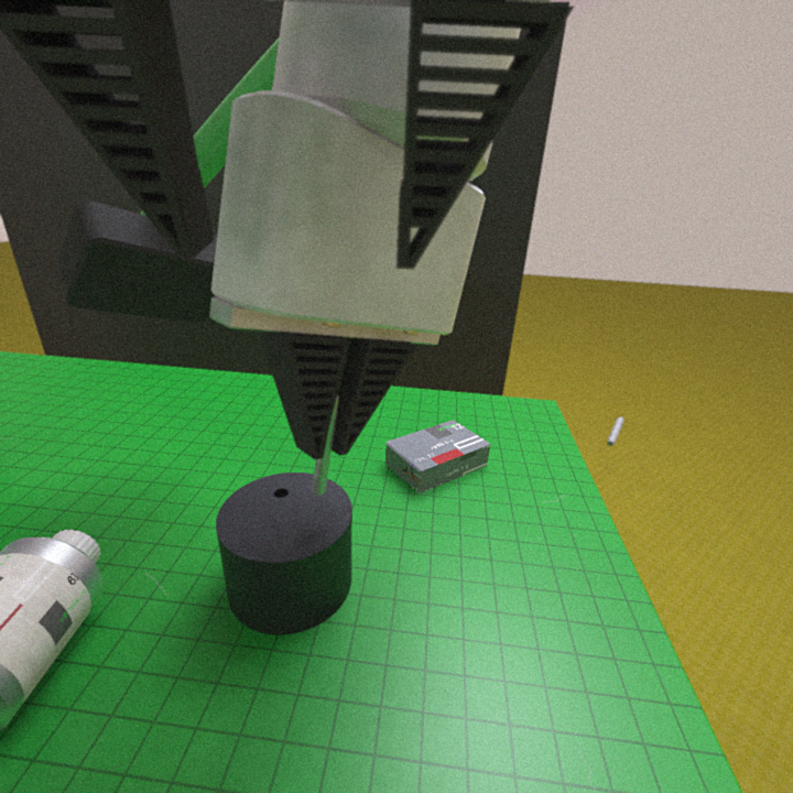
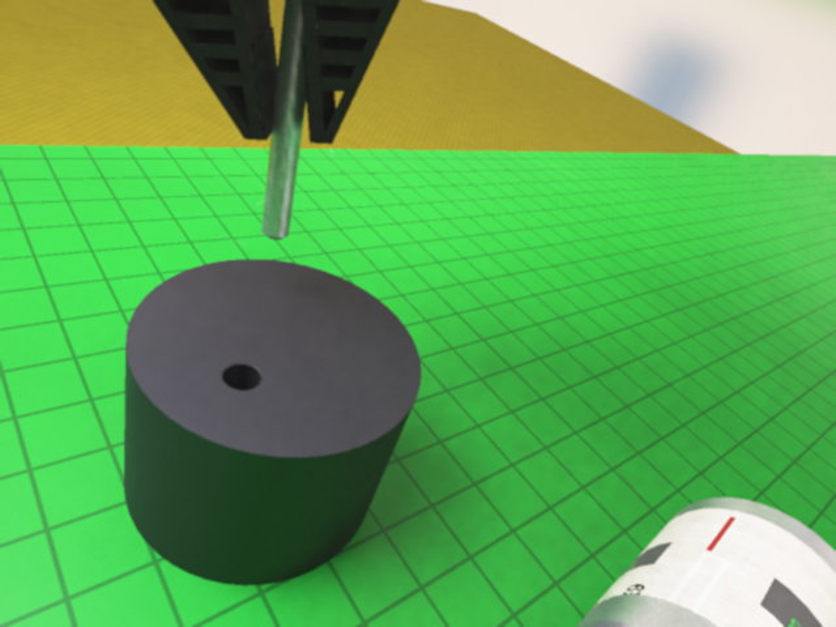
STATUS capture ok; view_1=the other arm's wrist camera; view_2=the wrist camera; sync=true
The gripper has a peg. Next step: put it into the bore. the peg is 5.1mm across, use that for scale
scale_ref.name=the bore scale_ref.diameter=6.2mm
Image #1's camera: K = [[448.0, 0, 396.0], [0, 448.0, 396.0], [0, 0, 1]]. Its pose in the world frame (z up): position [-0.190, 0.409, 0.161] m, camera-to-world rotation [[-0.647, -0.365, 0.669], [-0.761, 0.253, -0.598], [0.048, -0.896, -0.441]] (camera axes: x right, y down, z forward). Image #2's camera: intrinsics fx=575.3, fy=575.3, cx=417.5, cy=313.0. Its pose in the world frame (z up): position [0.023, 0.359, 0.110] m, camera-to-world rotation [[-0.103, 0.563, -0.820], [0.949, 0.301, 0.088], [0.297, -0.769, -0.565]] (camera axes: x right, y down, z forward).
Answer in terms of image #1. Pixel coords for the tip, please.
(318, 491)
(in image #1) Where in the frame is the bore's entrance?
(281, 492)
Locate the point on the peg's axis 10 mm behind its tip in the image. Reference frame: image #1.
(321, 471)
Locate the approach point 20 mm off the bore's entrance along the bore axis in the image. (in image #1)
(277, 452)
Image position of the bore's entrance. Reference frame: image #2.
(242, 376)
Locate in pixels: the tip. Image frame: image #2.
(274, 235)
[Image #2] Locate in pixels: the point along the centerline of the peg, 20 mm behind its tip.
(287, 128)
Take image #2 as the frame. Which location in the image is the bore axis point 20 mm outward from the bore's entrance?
(259, 280)
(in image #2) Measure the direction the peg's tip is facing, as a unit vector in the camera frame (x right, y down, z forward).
[-0.22, 0.85, 0.48]
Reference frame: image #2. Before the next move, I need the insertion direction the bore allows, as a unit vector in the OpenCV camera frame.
[-0.30, 0.77, 0.57]
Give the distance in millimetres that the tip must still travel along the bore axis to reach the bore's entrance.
13.6 mm
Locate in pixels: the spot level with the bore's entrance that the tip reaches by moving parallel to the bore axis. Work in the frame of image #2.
(264, 292)
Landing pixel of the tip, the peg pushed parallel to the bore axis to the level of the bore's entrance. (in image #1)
(319, 519)
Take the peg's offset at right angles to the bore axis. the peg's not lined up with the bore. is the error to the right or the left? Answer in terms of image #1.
to the right
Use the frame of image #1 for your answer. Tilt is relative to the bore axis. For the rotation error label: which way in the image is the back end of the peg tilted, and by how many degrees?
Right, 7°
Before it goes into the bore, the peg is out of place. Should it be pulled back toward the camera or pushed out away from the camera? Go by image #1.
Pushed out
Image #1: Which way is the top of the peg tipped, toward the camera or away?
toward
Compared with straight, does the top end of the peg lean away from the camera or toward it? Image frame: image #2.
away
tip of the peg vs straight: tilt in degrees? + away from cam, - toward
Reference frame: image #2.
-7°
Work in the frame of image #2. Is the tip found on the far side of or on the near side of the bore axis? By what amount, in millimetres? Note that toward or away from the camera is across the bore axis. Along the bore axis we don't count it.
far side, 24.1 mm
